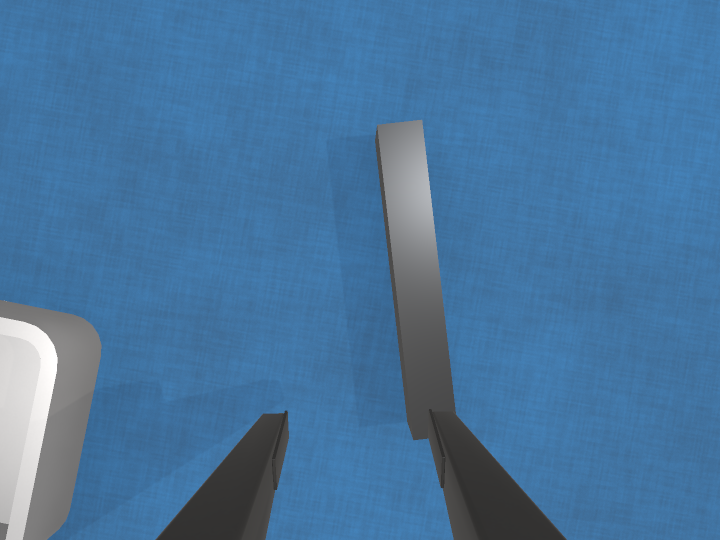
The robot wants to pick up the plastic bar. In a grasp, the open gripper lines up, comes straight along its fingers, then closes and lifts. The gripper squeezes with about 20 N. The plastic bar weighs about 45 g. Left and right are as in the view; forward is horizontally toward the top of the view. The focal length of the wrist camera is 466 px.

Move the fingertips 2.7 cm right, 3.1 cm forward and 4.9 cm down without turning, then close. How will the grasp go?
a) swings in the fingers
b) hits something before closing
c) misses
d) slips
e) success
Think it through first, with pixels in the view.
Open fingertips: (370, 309) and (474, 308)
Their height above the table: 1.3 cm
Way in: clear.
The fingers overlap it by 1.1 cm from their tips.
Width at the pads: 1.8 cm
Once gripped, the pads press on it about 5° from head-on.
Weight: about 45 g
Center of mass: (414, 279)
The pads can hold that.
Answer: e

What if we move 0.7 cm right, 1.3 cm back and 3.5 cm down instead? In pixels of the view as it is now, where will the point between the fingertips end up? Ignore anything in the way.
(376, 427)

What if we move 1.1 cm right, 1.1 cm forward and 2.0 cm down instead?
(388, 372)

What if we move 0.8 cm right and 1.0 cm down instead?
(383, 413)

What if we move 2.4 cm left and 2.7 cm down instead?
(292, 399)

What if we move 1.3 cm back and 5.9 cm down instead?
(357, 408)

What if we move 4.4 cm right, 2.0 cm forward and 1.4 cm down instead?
(487, 351)
